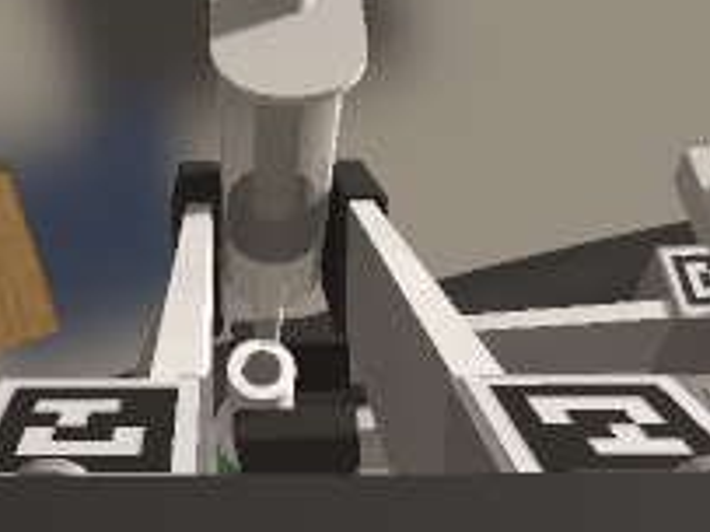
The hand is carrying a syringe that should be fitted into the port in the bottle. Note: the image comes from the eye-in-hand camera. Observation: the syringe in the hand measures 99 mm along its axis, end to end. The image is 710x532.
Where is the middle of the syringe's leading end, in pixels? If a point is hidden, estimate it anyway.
[266, 336]
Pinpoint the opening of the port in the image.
[261, 368]
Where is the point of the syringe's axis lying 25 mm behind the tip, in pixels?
[270, 265]
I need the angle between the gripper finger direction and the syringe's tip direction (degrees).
51
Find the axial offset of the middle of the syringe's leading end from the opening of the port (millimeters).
9
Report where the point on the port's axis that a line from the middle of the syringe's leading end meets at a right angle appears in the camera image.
[262, 346]
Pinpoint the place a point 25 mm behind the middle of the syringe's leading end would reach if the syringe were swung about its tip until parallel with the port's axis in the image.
[270, 262]
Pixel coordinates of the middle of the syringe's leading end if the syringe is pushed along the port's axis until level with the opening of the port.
[265, 358]
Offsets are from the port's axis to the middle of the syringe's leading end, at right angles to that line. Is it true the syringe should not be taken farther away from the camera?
Yes
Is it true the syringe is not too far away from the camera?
No
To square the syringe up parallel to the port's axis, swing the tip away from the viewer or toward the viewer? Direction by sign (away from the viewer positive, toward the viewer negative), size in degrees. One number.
-1
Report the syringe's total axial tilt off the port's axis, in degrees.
1
